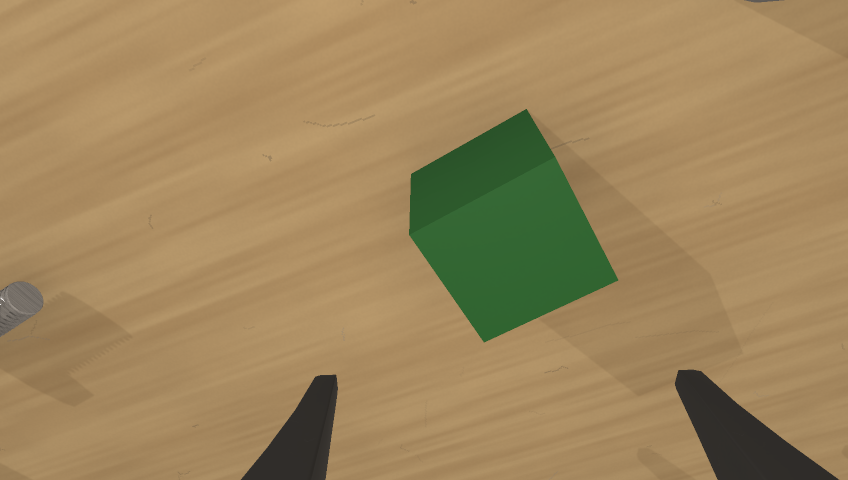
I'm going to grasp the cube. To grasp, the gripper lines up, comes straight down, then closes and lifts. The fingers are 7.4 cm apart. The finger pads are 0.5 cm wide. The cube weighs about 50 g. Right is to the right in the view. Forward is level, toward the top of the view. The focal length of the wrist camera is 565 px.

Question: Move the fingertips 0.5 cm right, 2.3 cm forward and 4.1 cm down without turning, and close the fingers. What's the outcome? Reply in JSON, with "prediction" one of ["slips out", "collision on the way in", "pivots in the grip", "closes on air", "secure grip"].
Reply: {"prediction": "secure grip"}

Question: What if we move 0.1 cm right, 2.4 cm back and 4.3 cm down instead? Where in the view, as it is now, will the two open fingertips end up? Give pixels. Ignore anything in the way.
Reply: [365, 342] and [608, 339]

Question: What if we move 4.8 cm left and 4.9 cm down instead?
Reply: [193, 264] and [445, 261]

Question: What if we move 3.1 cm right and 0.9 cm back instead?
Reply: [479, 410] and [806, 405]
